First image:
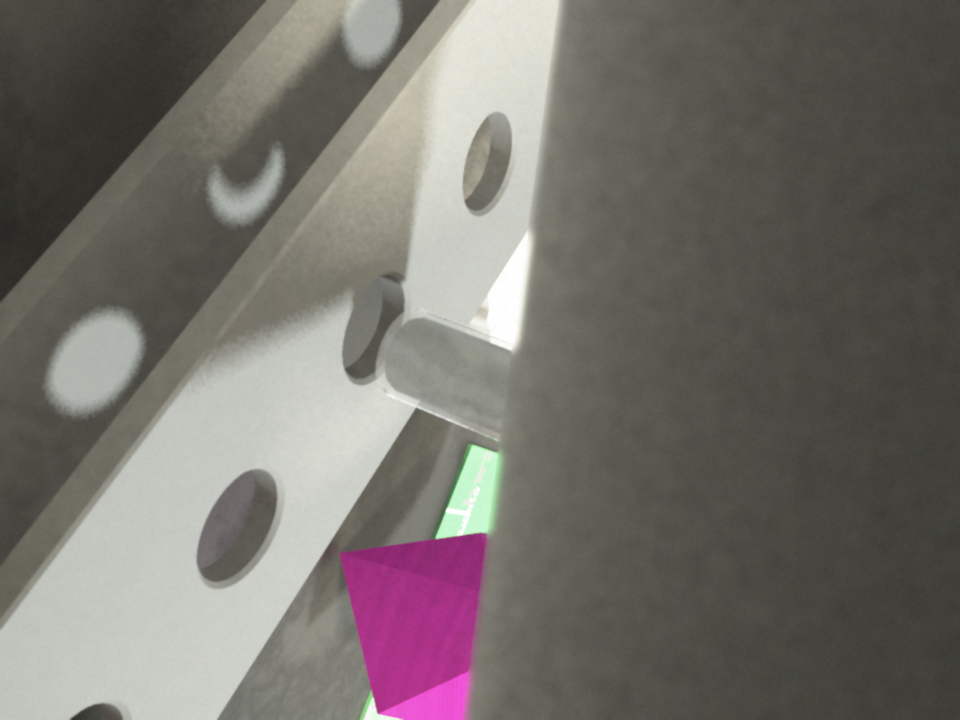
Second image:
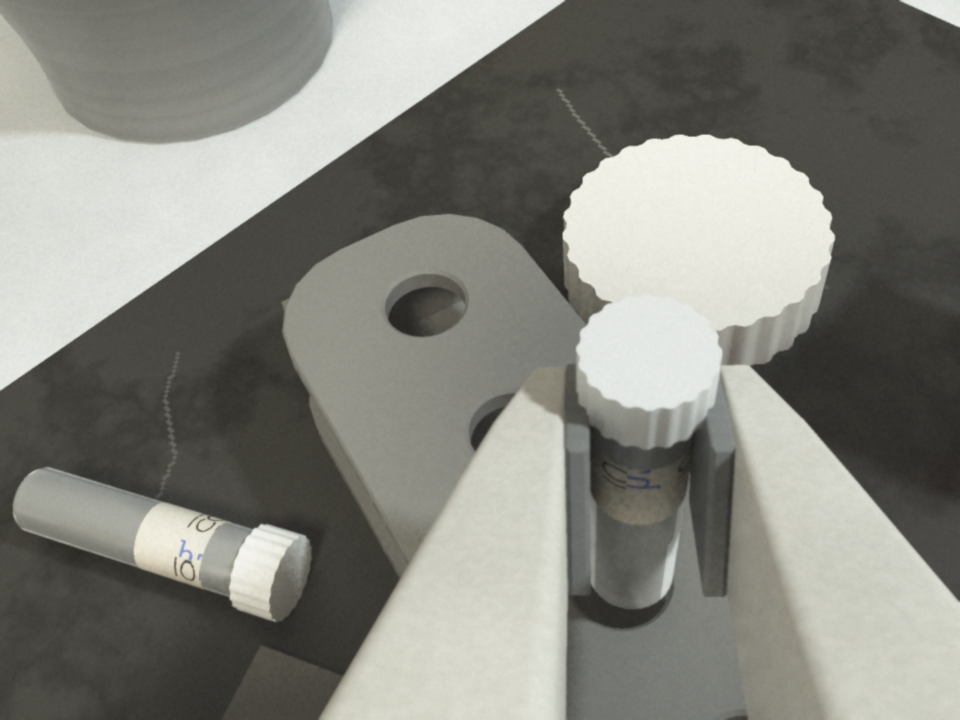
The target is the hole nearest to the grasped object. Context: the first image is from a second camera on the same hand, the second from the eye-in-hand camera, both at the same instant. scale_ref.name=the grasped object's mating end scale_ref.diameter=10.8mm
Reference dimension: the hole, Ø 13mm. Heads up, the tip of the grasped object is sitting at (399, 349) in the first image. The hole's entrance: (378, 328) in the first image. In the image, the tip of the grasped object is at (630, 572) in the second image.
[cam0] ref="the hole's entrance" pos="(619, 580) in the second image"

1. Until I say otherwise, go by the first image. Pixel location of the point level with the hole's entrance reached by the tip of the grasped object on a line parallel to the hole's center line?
(374, 340)
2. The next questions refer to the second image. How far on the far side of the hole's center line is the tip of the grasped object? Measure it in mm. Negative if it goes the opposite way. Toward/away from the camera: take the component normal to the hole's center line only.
-0.6
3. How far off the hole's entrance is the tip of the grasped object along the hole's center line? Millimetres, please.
3.6 mm
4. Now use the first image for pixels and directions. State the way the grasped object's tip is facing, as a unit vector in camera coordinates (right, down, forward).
[-0.86, -0.33, 0.40]
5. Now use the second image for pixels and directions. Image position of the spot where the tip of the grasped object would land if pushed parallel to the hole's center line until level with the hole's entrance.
(629, 584)
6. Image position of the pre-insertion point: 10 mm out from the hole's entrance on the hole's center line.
(620, 545)
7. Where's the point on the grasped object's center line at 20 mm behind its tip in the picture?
(636, 495)
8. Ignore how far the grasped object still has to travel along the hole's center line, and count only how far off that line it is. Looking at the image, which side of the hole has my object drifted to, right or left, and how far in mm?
Right, 1.3 mm
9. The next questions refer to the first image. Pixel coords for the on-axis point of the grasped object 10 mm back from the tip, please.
(472, 378)
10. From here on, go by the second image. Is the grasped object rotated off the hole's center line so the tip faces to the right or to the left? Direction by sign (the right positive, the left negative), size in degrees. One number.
-1
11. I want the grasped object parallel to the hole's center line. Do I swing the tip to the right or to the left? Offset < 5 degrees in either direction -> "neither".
neither
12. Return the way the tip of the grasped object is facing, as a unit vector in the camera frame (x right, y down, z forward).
[0.07, 0.59, 0.80]
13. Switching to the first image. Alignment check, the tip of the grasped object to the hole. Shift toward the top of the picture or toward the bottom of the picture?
up
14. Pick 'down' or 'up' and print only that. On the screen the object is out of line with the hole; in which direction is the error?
down
